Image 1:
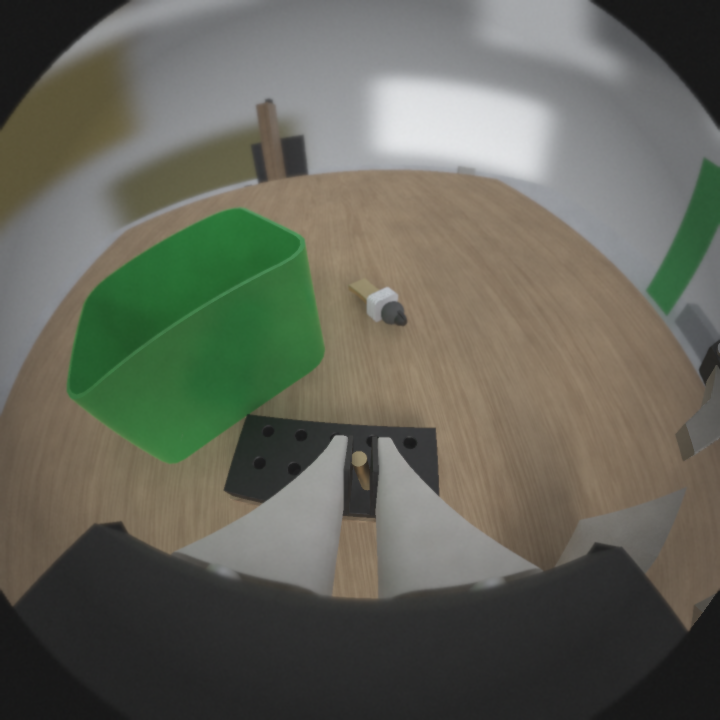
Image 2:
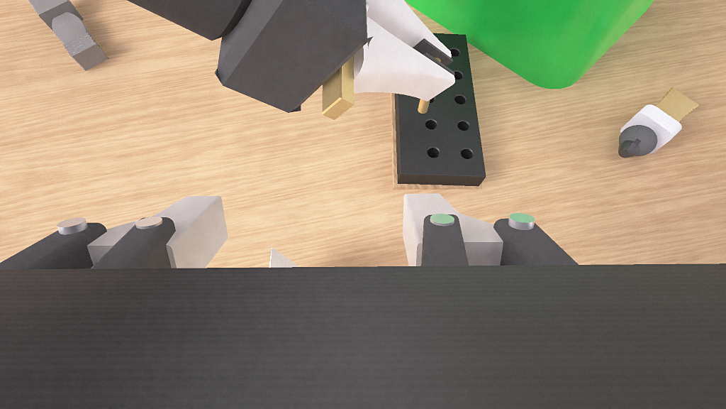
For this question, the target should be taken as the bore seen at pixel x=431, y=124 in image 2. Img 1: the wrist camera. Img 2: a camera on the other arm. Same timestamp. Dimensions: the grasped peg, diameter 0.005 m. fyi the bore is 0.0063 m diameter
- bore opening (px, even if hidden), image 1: (370, 476)
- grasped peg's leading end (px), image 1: (367, 484)
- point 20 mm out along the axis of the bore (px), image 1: (371, 461)
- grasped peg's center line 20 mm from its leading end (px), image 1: (362, 470)
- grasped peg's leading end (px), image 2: (422, 110)
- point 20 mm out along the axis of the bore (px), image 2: (440, 100)
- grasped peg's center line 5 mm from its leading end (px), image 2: (424, 103)
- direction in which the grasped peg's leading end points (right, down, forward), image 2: [-0.04, 0.48, 0.88]
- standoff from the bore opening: 10.6 mm
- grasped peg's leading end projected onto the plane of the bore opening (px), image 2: (418, 122)
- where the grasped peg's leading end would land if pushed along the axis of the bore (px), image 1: (367, 490)

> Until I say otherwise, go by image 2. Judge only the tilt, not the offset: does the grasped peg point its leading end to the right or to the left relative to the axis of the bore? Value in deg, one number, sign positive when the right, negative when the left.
+2.2
